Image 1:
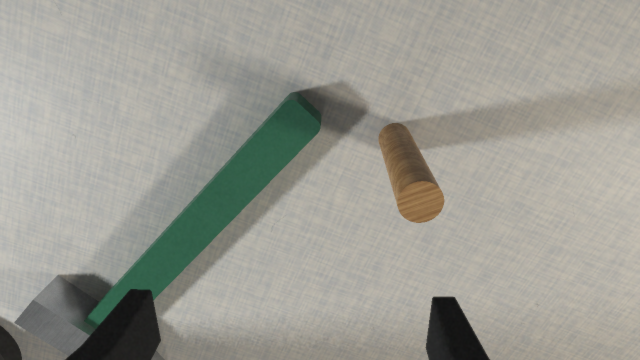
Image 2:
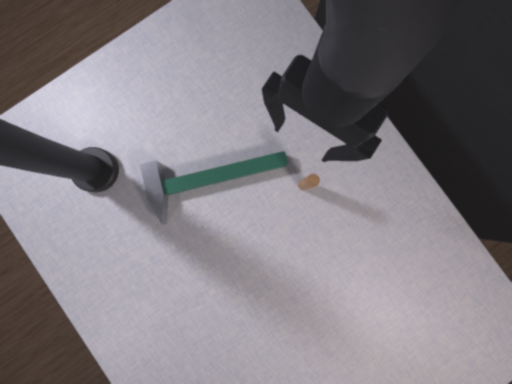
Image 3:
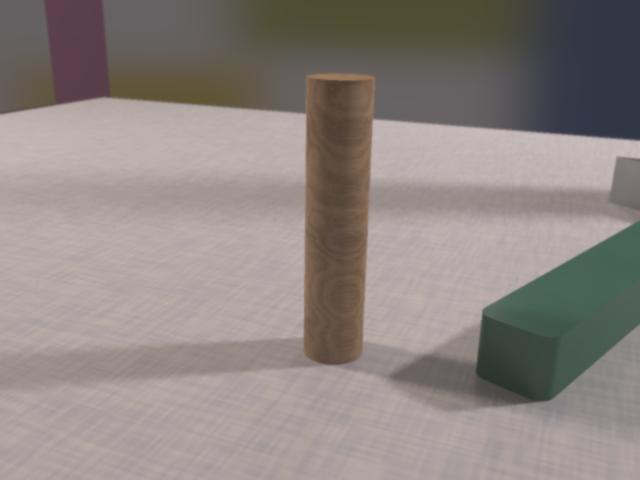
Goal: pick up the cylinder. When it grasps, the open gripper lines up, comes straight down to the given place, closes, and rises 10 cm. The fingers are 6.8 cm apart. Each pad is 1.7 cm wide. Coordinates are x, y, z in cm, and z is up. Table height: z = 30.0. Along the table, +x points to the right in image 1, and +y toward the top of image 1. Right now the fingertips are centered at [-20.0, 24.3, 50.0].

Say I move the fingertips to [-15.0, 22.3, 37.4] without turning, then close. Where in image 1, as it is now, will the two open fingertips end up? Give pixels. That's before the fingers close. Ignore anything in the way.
[345, 187] and [473, 189]

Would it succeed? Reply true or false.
true
